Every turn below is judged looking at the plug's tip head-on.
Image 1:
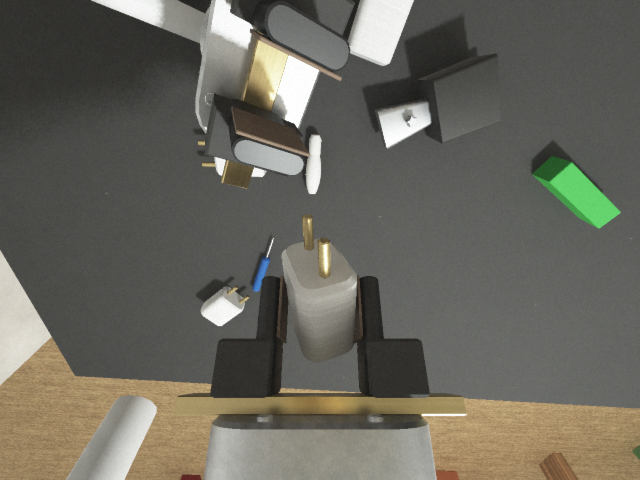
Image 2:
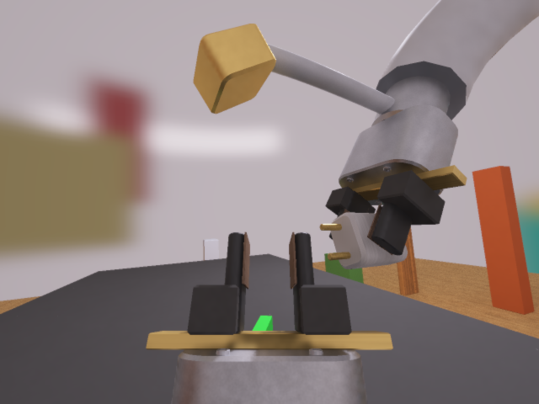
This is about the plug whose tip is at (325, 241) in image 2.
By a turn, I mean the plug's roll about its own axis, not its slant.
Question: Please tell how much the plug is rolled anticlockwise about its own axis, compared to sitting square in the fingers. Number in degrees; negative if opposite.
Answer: +19.5
